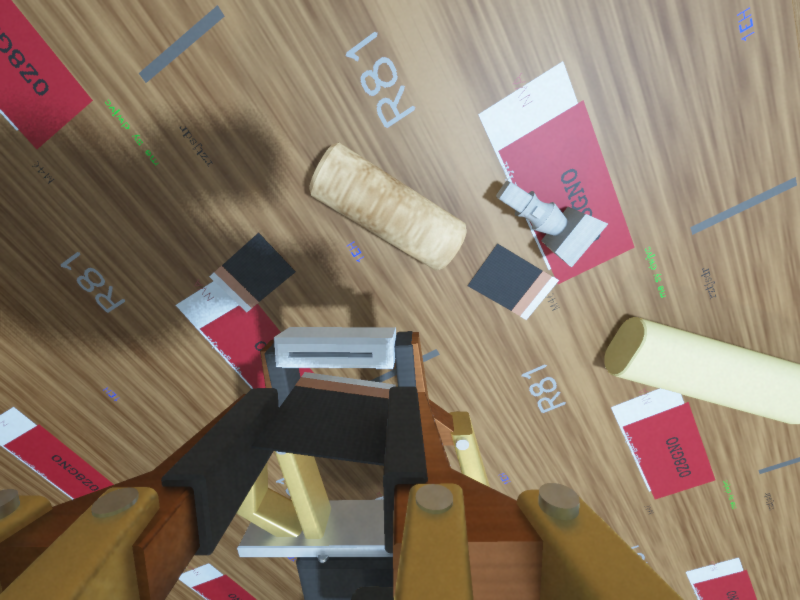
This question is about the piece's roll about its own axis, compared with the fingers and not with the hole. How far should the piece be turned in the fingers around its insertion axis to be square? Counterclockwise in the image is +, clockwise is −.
9°

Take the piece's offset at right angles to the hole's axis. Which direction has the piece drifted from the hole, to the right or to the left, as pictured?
It has drifted to the right.

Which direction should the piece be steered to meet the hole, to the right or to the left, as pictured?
It should be steered to the left.

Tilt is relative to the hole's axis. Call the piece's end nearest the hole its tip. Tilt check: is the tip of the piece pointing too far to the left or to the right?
left

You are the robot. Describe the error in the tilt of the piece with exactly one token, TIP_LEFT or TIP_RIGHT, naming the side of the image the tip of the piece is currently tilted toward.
TIP_LEFT

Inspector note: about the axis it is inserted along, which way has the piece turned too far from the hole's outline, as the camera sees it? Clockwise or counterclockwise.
clockwise

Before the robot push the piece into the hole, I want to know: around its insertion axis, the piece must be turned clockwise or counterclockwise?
Counterclockwise

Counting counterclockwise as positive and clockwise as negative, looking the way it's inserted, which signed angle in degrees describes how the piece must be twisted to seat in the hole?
9°

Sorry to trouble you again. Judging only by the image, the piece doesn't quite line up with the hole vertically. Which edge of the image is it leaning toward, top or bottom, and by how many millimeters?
Bottom, 3.4 mm

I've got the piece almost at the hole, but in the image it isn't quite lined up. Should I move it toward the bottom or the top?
top

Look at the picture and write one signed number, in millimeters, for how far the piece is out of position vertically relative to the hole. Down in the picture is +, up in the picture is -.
+3.4 mm
